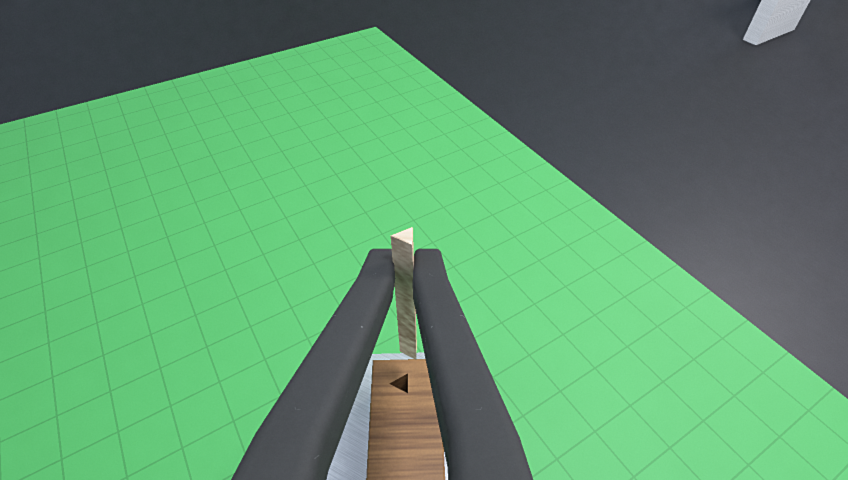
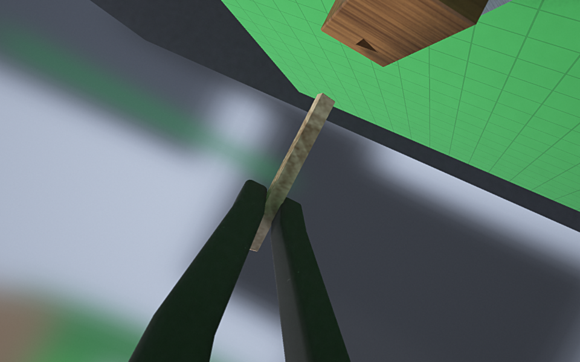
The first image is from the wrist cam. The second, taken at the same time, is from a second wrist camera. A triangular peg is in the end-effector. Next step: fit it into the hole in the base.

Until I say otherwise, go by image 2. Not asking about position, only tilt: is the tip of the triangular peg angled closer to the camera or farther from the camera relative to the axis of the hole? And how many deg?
2 degrees closer
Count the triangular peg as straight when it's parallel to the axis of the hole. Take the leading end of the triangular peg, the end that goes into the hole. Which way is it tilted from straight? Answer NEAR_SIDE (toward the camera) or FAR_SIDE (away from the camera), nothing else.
NEAR_SIDE
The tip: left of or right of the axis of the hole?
Left
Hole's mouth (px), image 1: (401, 383)
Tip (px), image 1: (411, 352)
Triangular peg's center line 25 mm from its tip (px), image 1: (409, 317)
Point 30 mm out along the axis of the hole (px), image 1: (398, 349)
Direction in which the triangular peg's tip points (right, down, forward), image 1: [0.00, 0.72, 0.70]
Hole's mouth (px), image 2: (365, 45)
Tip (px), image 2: (325, 95)
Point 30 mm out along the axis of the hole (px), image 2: (331, 111)
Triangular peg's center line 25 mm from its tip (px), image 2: (297, 150)
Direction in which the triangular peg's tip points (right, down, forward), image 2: [0.46, -0.89, -0.06]
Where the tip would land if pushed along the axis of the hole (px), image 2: (353, 39)
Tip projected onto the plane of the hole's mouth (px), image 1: (412, 380)
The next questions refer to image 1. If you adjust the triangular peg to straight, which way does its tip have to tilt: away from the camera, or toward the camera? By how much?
Away from the camera, 2 degrees
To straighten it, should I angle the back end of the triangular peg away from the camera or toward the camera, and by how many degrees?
Toward the camera, 2 degrees
